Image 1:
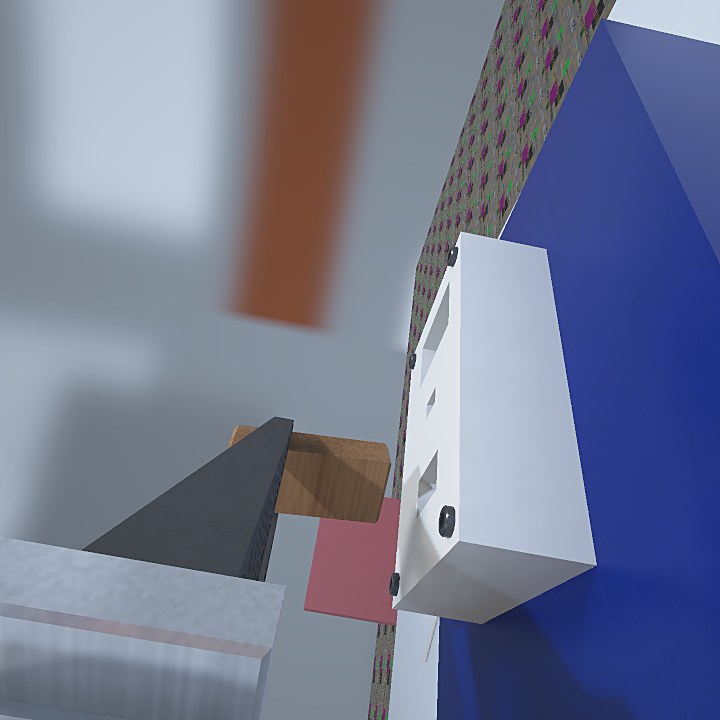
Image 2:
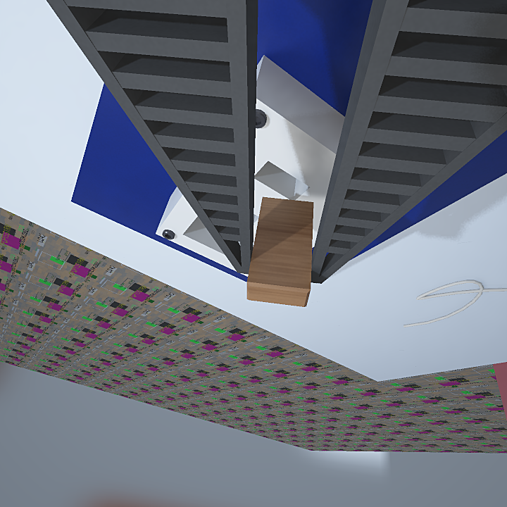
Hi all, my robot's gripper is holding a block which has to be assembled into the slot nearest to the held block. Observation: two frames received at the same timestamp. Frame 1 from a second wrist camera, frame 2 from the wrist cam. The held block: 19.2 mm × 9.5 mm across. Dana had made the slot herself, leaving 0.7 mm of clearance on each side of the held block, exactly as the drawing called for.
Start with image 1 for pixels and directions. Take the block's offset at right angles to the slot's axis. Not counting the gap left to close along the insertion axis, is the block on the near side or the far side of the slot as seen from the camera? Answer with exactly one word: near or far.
far
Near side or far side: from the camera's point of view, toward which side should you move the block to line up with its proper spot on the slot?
Near side
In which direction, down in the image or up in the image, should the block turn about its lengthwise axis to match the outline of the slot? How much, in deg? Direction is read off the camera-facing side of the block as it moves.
down, 32°
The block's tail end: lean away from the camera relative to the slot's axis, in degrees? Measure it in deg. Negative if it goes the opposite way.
-4
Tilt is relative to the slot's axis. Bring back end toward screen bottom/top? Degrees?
Toward screen top, 3°
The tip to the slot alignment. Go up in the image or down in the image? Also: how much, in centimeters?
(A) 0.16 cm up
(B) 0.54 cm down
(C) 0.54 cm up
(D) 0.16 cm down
A
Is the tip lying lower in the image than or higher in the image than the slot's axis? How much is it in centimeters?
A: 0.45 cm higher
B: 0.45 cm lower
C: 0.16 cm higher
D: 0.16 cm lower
D
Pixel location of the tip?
(383, 483)
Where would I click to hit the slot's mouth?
(426, 485)
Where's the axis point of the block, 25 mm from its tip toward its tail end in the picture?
(291, 472)
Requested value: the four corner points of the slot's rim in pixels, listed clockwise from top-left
(437, 449), (436, 489), (416, 518), (418, 481)
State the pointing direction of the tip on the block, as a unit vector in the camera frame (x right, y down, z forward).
[0.98, 0.14, 0.12]
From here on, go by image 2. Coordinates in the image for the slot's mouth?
(281, 182)
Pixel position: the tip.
(286, 207)
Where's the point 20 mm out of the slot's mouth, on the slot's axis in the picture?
(275, 220)
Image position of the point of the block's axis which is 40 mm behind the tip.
(277, 293)
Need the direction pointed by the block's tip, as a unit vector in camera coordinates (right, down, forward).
[0.13, -0.75, 0.65]
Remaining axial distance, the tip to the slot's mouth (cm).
1.10 cm
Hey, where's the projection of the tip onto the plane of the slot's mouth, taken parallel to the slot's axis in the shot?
(289, 187)
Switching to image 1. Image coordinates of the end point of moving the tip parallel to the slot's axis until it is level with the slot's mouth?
(423, 490)
